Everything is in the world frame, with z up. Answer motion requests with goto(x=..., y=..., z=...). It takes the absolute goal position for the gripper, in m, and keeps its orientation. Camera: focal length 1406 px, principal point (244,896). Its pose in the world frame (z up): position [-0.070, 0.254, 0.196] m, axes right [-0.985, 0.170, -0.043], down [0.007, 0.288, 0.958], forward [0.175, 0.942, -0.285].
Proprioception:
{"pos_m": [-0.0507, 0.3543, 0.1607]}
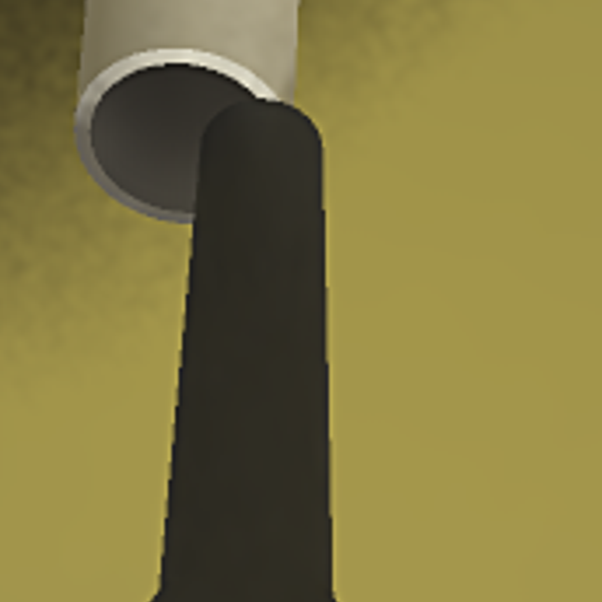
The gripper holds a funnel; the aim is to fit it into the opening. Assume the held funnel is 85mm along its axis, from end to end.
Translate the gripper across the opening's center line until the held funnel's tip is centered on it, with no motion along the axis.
goto(x=-0.0434, y=0.3527, z=0.1607)
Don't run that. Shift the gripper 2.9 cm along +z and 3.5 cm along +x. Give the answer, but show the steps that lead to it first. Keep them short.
Now at [-0.0507, 0.3543, 0.1607]
Move by [0.0350, 0.0000, 0.0290]
x: -0.0507 + 0.0350 = -0.0157
y: 0.3543 + 0.0000 = 0.3543
z: 0.1607 + 0.0290 = 0.1897
=> goto(x=-0.0157, y=0.3543, z=0.1897)
